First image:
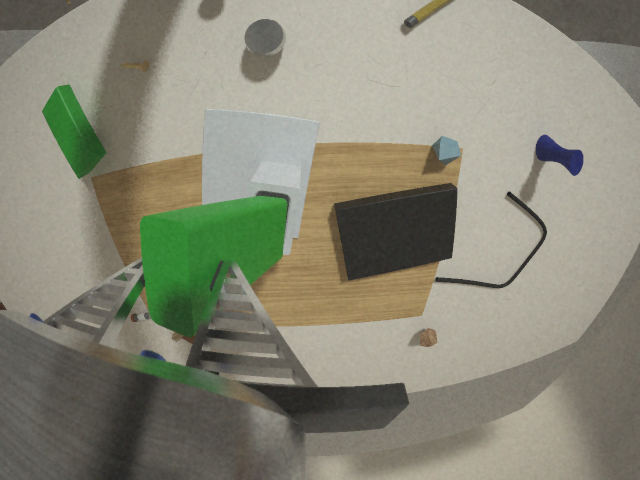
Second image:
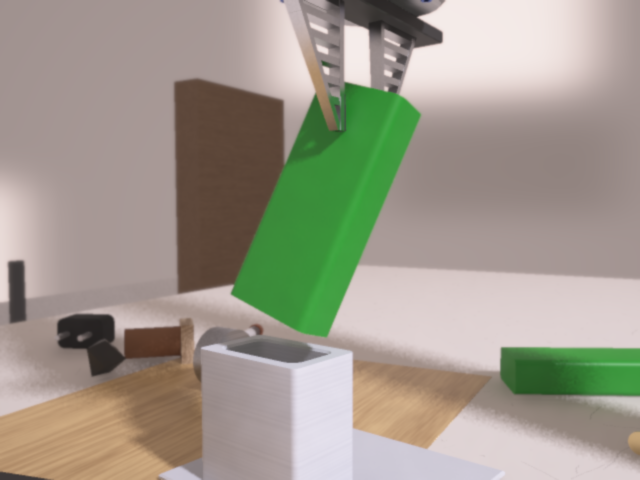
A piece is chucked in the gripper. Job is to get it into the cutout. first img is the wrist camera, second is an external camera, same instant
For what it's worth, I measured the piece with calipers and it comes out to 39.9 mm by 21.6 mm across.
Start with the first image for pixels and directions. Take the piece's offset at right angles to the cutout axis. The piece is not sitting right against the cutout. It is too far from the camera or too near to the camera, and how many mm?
Too near to the camera, by 2.5 mm.

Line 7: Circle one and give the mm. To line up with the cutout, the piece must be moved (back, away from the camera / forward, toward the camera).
Back, away from the camera, 2.5 mm

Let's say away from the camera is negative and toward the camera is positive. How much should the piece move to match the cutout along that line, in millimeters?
-2.5 mm

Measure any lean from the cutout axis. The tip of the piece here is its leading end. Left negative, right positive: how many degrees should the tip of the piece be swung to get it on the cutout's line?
-19°

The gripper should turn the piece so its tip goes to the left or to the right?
So the tip goes to the left.

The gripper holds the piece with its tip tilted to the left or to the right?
The tip is tilted to the right.

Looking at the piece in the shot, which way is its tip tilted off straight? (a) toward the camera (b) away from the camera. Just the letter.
b

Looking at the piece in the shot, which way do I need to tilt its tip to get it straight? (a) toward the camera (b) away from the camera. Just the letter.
a

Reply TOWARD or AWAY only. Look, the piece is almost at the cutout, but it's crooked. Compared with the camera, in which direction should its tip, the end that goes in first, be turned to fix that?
TOWARD

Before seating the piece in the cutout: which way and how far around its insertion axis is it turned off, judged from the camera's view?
counterclockwise 6°

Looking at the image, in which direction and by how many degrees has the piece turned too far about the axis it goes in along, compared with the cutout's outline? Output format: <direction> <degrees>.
counterclockwise 6

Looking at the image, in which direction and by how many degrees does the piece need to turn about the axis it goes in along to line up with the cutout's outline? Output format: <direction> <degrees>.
clockwise 6
